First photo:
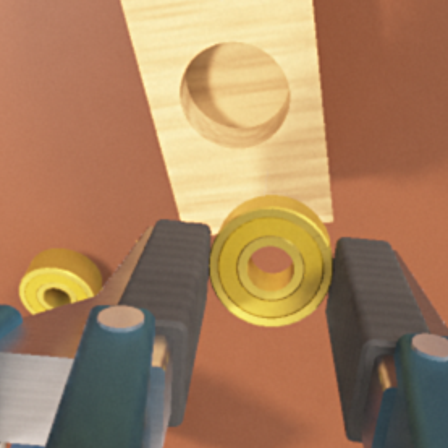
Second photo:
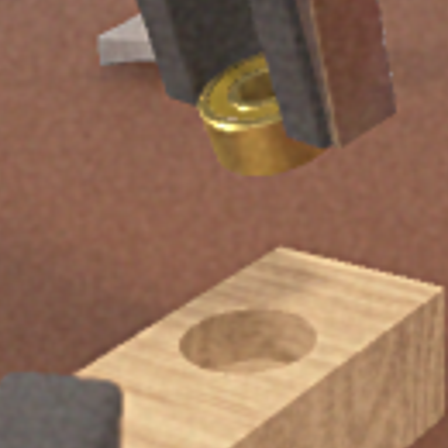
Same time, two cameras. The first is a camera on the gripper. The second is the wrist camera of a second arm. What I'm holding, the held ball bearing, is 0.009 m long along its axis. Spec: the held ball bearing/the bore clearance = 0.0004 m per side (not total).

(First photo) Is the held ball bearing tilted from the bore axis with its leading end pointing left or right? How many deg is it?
right, 3°
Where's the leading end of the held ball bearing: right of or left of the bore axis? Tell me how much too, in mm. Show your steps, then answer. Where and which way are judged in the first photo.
Leading end at (272, 252), bore at (234, 98)
Gap along the axis ≈ 24.7 mm
Pushed straight in, it lands at (275, 177)
Its miss has a component of 47.5 px right
Scale that way ≈ 5.38 px/mm
Offset = 47.5 / 5.38 = 8.8 mm
Answer: right, 8.8 mm
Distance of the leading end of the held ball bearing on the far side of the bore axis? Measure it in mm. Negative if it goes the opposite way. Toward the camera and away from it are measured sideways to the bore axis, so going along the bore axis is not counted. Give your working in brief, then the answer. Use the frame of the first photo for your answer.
The first photo: leading end at (272, 252), bore at (234, 98)
The second photo: leading end at (279, 134), bore at (248, 340)
Let g be the gap along the axis, d the offset away from the first photo's camera, and s the offset to the right in the first photo
s ≈ 8.8 mm
In the first photo it looks 22.7 mm out along the axis: 0.39 g + 0.92 d - 0.09 s = 22.7
In the second photo it looks 29.3 mm out along the axis: 0.89 g + 0.28 d + 0.37 s = 29.3
Solving: g = 24.5 mm, d = 15.2 mm
Answer: +15.2
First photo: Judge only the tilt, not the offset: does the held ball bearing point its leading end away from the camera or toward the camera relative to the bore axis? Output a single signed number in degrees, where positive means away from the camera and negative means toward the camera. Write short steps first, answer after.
Leading end at (272, 252)
10 mm back along its center line: (270, 271)
If it were straight, that would be at (271, 291)
The difference has a component of 17.2 px toward the camera
At about 5.21 px/mm, that's 17.2 / 5.21 = 3.3 mm
Its tail end leans asin(3.3 / 10) = 19° that way, so its leading end points away from the camera
Answer: +19
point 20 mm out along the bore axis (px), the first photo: (226, 150)
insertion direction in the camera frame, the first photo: [0.02, -0.63, 0.78]
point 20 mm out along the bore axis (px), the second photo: (238, 210)
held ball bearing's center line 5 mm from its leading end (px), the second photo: (269, 107)
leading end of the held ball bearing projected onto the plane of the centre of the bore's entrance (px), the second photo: (288, 287)
